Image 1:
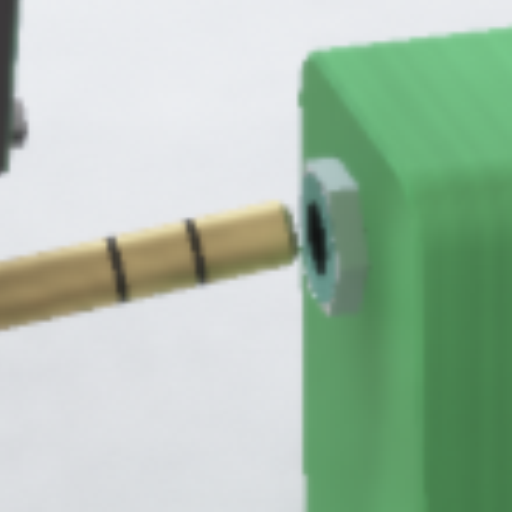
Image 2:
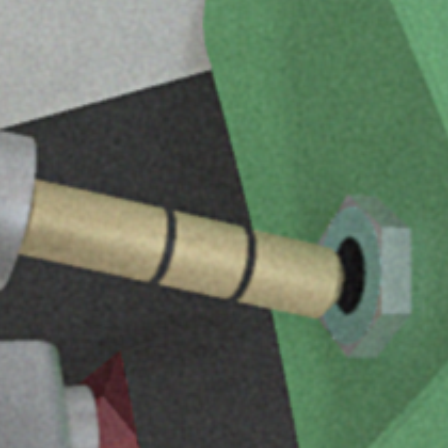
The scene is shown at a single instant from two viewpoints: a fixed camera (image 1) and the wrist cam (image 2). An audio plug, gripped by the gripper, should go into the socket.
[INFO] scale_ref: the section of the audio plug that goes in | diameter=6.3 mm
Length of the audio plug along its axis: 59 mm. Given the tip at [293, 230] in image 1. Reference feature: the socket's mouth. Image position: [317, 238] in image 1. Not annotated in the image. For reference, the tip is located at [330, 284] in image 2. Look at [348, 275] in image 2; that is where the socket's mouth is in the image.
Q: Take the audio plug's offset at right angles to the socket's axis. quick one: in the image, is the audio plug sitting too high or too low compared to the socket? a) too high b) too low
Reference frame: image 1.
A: a
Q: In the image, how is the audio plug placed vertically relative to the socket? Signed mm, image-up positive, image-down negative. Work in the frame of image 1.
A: +1.0 mm
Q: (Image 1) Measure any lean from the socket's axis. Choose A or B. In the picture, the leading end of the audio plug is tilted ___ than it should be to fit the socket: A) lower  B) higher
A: B
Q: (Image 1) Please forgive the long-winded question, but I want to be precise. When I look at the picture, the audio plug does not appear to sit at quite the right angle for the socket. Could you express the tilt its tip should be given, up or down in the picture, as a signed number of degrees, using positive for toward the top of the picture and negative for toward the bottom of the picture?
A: -5.4°
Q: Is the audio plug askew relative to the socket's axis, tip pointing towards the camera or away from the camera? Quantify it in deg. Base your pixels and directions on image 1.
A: towards, 8.2°
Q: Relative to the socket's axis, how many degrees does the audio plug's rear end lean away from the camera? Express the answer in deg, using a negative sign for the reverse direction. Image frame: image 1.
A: 8.2
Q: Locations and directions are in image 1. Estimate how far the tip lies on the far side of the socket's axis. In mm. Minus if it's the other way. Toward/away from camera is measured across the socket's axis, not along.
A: -0.4
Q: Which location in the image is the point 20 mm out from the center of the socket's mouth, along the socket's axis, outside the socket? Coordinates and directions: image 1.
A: [109, 264]
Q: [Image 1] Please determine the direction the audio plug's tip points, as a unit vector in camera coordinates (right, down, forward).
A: [0.97, -0.21, 0.13]
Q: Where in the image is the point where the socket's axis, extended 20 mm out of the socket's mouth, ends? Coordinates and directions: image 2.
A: [144, 269]
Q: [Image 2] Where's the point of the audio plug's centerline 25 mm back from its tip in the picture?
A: [71, 226]
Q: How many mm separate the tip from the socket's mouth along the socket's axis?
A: 2.2 mm
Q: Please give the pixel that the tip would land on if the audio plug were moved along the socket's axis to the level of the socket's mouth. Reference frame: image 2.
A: [351, 285]
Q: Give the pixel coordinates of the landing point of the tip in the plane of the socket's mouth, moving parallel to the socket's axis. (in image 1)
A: [316, 227]
